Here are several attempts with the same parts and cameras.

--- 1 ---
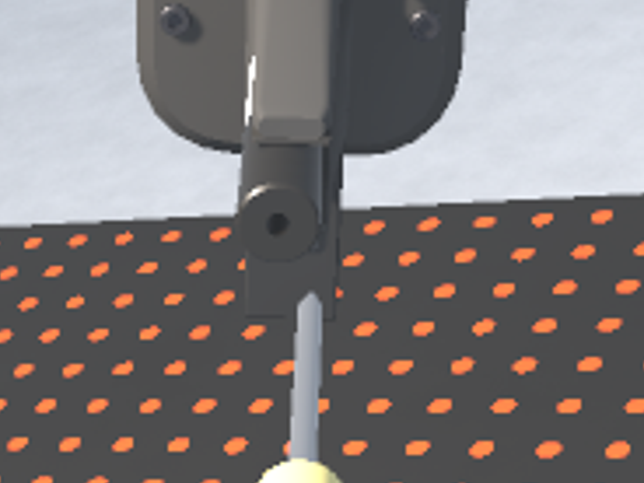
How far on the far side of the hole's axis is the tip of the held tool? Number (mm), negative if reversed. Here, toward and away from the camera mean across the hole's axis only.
-6
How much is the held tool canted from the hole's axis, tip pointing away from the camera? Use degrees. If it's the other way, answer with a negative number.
0
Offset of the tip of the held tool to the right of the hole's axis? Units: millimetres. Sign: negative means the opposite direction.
4

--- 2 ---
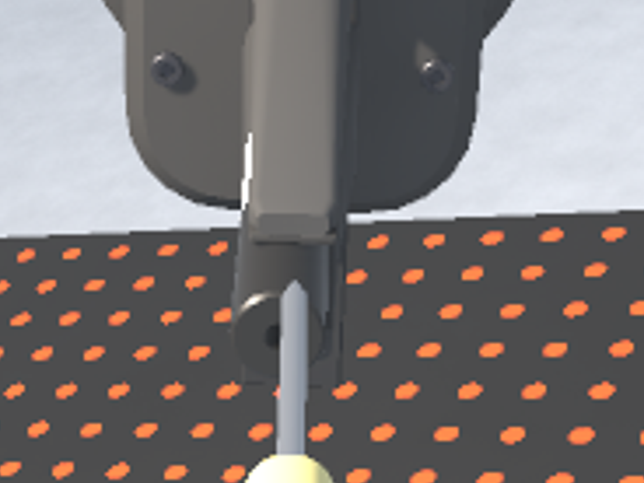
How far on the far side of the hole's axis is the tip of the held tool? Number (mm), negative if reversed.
-6
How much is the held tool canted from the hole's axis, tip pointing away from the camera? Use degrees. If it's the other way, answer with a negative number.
0
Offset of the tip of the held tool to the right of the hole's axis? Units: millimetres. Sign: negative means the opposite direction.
1

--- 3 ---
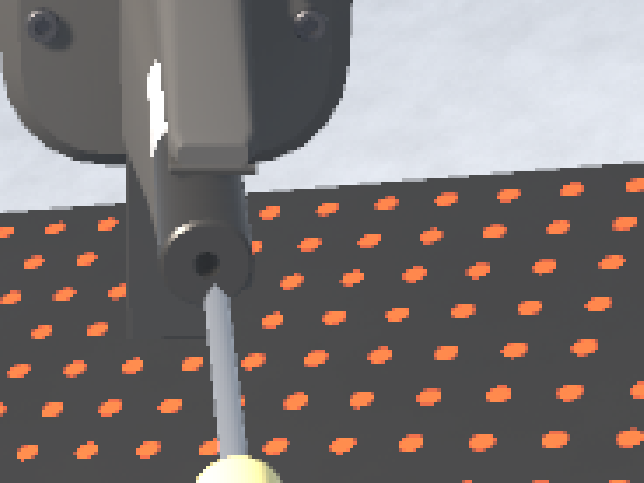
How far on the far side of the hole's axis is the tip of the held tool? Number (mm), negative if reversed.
-1
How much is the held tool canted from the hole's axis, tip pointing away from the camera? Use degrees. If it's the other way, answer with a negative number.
0
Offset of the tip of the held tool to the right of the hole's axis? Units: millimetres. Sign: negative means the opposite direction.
1

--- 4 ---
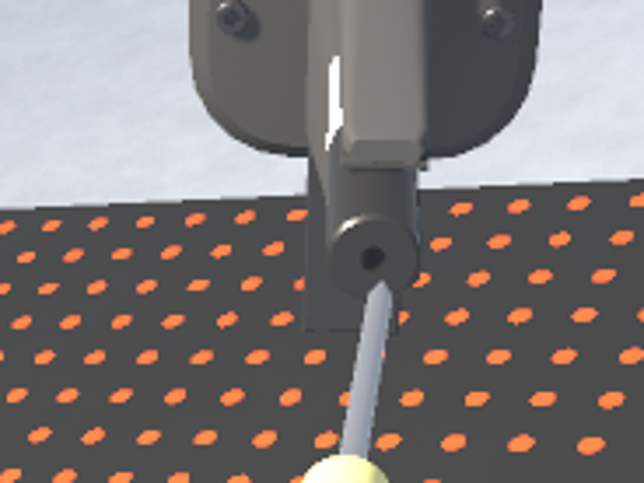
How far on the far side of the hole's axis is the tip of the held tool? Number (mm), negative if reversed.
-2
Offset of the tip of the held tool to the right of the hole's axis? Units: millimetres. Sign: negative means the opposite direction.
1

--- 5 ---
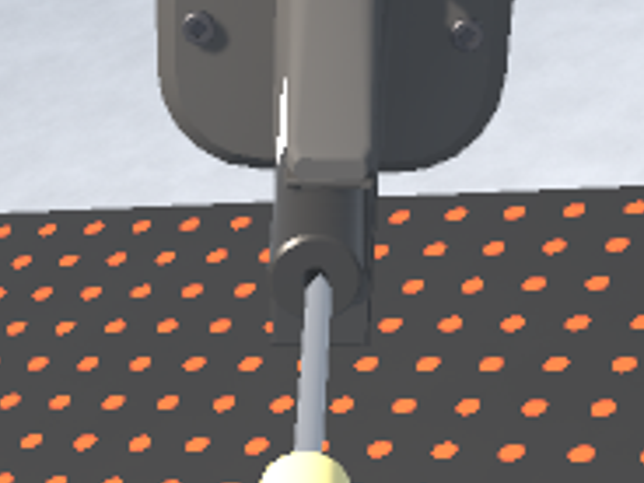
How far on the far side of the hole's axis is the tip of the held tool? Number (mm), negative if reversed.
-3
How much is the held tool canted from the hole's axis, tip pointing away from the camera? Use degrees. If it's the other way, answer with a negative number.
-1
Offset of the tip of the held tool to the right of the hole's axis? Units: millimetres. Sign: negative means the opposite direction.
0

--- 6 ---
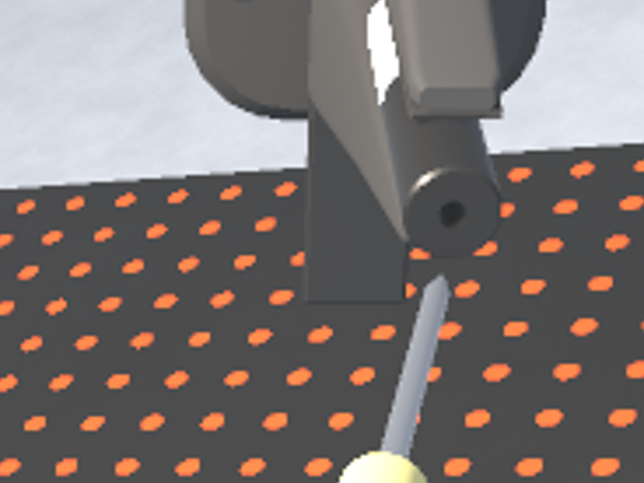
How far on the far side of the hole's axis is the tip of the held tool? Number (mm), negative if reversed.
6
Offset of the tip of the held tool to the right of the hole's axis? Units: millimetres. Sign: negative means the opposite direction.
-2

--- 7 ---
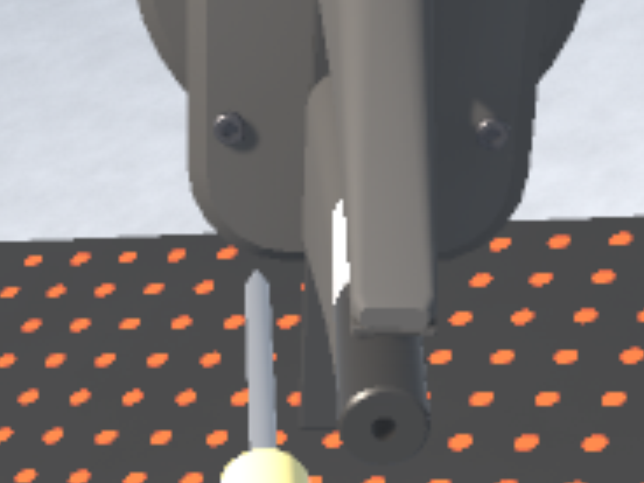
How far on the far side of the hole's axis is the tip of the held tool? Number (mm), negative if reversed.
-19
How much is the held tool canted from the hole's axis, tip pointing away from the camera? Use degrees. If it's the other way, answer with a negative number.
-1
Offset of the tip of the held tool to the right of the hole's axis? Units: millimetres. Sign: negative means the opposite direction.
-12

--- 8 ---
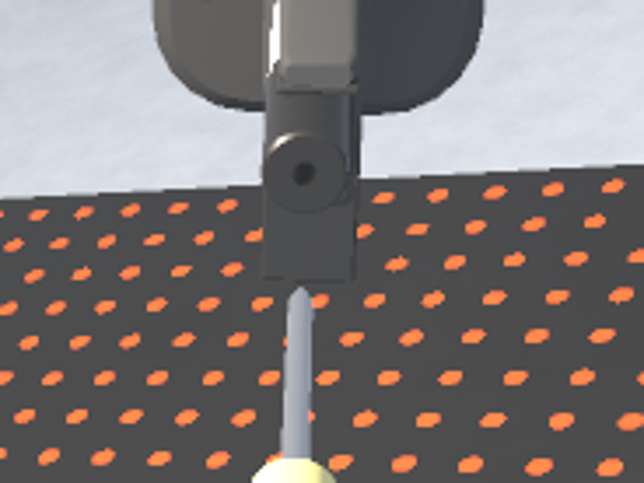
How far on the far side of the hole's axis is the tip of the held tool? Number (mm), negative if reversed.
0
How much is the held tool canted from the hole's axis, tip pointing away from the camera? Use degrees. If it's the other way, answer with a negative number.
0
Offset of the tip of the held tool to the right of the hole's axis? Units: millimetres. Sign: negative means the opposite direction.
0
